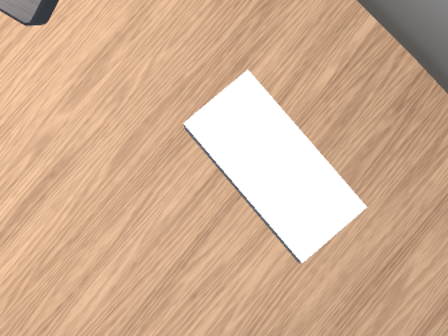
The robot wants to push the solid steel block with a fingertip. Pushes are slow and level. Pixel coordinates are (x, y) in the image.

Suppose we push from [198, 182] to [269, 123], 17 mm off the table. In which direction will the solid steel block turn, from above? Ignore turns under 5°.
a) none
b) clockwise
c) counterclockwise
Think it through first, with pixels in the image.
In the image, it goes mostly right.
The center of mass is at [273, 167].
The push's line passes above the center of mass.
Pushing right, above the center of mass, turns it clockwise.
Answer: b
